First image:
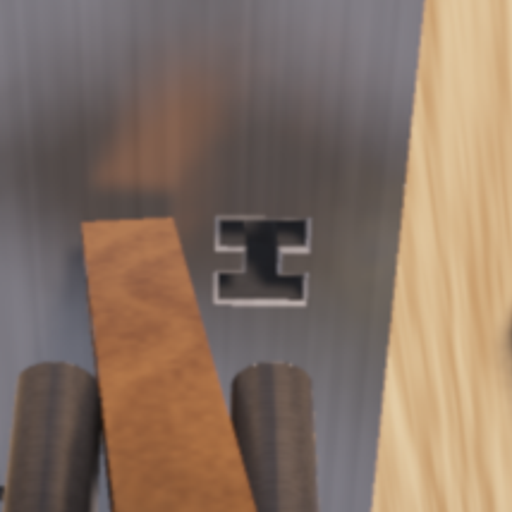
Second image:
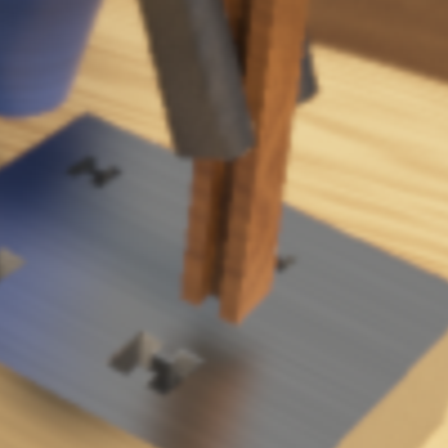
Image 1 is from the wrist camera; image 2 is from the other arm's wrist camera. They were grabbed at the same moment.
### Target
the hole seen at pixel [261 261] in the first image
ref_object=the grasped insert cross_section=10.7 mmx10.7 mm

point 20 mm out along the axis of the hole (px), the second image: (173, 258)
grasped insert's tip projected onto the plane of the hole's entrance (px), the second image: (220, 321)
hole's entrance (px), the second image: (154, 362)

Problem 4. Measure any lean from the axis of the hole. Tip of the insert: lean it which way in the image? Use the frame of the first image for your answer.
Right

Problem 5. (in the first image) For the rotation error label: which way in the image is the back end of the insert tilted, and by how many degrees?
Right, 8°
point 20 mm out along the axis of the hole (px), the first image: (268, 334)
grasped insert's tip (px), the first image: (129, 262)
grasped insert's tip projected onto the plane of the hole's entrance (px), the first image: (131, 244)

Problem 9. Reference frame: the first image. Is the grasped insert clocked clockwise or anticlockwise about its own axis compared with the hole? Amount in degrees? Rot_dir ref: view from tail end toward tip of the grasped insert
anticlockwise, 1°
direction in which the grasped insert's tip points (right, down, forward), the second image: [0.07, 0.79, 0.61]
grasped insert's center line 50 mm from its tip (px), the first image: (173, 496)
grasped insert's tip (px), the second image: (225, 293)

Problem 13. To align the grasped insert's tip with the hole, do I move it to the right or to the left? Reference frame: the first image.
right

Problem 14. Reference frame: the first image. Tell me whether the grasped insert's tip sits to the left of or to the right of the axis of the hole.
left

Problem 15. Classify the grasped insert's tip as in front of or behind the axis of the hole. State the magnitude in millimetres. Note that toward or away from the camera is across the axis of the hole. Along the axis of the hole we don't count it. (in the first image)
in front, 1.9 mm
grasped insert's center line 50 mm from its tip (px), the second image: (254, 36)
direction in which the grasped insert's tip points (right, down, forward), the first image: [-0.13, -0.54, 0.83]
